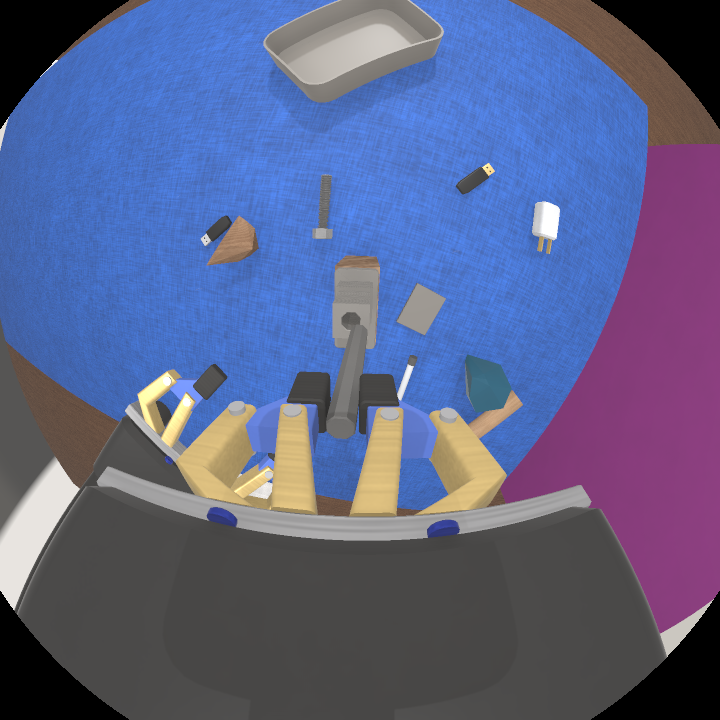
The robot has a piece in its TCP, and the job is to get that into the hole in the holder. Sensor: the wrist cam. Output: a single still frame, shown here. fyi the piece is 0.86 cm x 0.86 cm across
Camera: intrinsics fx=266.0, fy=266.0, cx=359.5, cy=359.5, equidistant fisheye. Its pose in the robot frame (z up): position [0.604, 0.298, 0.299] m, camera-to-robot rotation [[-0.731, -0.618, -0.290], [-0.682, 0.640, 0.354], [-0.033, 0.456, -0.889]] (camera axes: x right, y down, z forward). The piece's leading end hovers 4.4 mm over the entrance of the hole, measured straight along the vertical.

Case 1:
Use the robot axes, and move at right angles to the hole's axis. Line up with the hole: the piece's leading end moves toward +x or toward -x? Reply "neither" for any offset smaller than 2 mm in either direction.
+x
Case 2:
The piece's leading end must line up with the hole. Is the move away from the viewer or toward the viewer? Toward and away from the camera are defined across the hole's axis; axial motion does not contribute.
toward
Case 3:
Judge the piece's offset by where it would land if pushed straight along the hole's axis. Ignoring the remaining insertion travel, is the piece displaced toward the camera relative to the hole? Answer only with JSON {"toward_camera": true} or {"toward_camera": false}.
{"toward_camera": false}
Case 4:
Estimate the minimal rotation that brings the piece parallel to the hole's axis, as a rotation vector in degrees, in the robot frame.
[2, -1, 0]
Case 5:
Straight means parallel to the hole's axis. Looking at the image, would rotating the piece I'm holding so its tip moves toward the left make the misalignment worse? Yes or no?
No
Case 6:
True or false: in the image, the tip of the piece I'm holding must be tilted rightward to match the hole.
False
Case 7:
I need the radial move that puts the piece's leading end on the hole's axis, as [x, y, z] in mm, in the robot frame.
[6.3, 0.0, 0.0]
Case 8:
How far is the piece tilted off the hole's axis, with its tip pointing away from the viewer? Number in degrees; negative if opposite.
-1
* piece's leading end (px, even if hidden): (359, 332)
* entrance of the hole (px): (350, 321)
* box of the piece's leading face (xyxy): [351, 325, 366, 339]
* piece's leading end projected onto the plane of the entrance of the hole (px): (359, 329)
